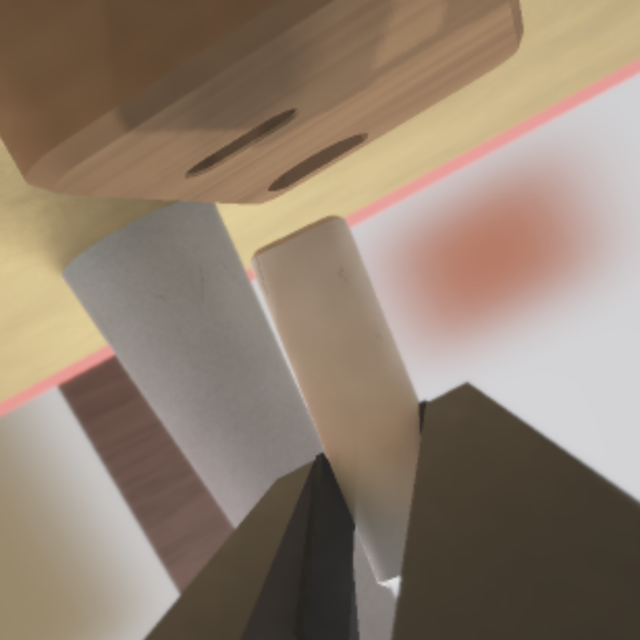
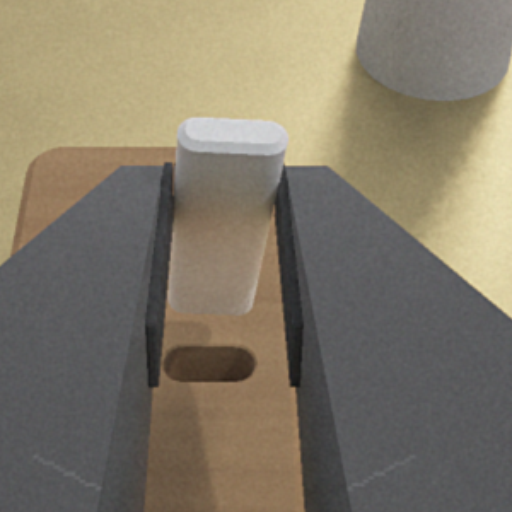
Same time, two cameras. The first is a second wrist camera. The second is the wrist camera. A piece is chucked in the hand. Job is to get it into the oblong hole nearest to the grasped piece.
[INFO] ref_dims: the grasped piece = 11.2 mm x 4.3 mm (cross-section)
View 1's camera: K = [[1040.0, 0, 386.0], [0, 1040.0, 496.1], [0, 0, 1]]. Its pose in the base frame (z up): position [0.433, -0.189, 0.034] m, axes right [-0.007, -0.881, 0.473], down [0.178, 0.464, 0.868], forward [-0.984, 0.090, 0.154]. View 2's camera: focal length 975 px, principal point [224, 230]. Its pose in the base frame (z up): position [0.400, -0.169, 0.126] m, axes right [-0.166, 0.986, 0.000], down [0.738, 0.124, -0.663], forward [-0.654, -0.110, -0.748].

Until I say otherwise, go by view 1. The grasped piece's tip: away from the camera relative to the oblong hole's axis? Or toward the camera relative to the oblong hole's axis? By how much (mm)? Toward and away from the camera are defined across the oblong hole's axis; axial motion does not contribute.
away, 2.9 mm
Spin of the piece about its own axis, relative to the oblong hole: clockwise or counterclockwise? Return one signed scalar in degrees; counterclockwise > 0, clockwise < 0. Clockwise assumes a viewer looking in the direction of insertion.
0.0
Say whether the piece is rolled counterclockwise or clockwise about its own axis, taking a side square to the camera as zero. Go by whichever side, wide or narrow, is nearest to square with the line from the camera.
counterclockwise
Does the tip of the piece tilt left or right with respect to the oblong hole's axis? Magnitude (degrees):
right, 6.4 degrees
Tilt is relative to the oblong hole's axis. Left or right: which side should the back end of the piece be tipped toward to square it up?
Right
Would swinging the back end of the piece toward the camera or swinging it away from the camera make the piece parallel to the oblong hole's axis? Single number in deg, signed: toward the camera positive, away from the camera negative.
-9.1
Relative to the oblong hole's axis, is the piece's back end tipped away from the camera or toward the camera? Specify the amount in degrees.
toward, 9.1 degrees
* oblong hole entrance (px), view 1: [242, 144]
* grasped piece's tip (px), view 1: [295, 235]
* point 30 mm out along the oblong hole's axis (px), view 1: [385, 410]
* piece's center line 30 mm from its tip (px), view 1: [403, 504]
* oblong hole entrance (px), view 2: [208, 363]
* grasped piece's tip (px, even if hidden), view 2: [210, 302]
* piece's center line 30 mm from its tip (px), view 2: [227, 173]
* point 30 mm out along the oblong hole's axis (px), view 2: [205, 216]
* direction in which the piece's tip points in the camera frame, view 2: [-0.07, 0.52, 0.85]
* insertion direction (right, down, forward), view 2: [0.00, 0.66, 0.75]
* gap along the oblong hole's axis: 9.8 mm
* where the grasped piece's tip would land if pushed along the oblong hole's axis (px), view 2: [211, 345]
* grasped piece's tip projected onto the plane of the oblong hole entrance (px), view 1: [248, 147]
